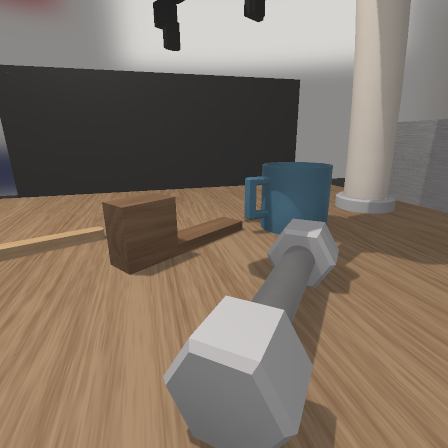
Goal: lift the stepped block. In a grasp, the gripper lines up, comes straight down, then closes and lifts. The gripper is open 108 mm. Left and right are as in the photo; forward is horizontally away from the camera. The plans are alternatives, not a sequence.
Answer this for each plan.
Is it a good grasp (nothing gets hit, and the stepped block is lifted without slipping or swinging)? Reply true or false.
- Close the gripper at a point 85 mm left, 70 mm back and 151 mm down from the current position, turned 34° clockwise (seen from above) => false
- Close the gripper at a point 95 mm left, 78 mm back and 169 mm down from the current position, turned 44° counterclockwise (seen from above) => false
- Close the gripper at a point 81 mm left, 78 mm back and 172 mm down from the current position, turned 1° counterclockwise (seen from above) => true
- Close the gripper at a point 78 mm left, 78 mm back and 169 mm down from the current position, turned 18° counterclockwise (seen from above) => true
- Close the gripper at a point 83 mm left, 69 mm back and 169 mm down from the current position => true
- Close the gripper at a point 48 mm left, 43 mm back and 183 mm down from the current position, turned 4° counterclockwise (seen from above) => true
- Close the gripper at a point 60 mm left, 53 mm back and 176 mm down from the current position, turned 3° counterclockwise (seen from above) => true
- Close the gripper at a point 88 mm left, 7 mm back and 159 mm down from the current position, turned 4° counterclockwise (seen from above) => false
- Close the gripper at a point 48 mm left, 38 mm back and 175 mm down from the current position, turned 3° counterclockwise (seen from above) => true
